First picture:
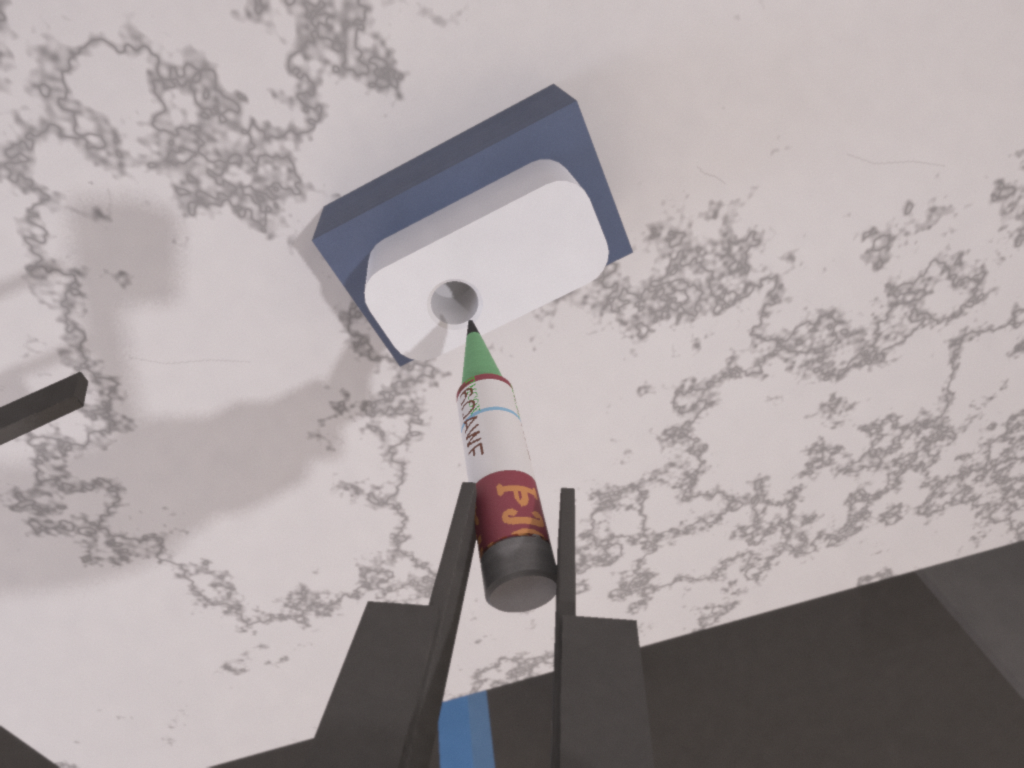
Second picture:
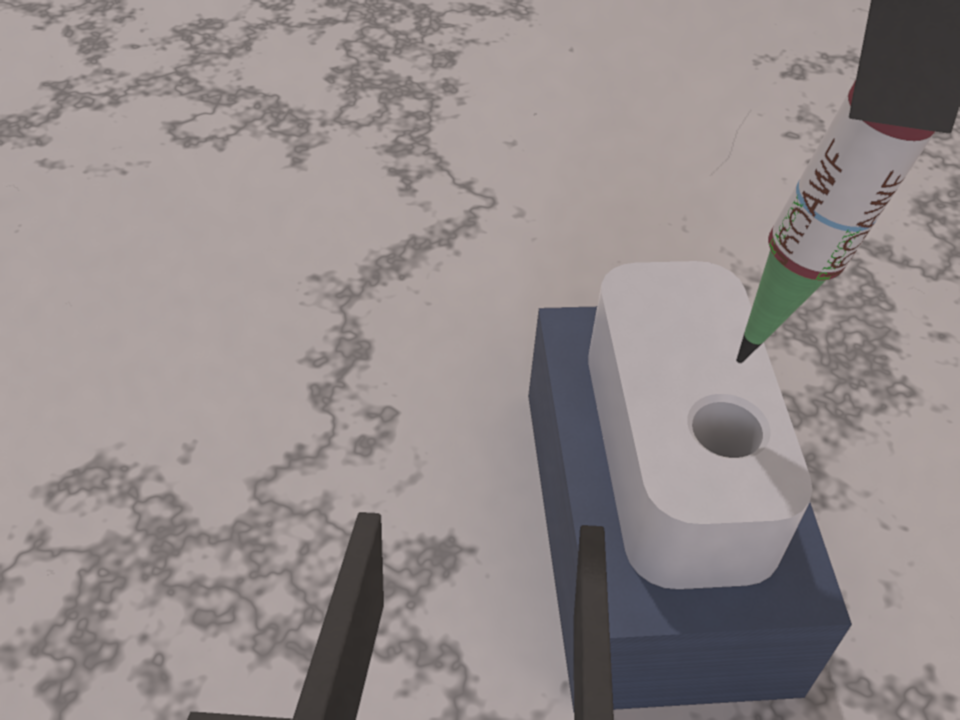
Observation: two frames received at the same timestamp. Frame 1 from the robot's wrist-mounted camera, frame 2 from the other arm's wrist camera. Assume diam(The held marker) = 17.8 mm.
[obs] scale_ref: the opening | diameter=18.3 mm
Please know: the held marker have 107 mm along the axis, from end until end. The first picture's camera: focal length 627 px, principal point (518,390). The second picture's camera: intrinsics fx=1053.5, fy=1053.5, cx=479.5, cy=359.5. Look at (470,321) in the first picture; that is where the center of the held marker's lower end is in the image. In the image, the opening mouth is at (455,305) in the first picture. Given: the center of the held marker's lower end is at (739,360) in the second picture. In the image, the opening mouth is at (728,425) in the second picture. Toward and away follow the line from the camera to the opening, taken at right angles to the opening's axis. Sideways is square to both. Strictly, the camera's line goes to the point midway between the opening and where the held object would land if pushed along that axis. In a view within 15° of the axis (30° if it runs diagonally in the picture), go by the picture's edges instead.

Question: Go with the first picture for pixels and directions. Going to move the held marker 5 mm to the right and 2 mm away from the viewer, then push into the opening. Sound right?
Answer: Not yet. That move goes the wrong way. Swing the held marker's tail end 9 degrees toward the viewer, pivoting on its leading end. Shift the held marker 5 mm to the left and 2 mm away from the viewer. Then guide it straight in.
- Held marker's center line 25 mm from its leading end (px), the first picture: (479,366)
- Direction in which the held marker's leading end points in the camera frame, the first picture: [-0.17, -0.67, 0.73]
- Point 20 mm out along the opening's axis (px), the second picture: (746,375)
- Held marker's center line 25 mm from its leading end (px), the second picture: (781,292)
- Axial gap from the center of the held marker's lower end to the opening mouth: 20 mm
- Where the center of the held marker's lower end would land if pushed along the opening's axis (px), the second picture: (722,410)
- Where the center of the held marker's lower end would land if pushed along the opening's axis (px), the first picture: (466,298)
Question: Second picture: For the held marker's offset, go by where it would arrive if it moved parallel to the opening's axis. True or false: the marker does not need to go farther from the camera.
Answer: True
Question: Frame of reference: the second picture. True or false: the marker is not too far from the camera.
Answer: False
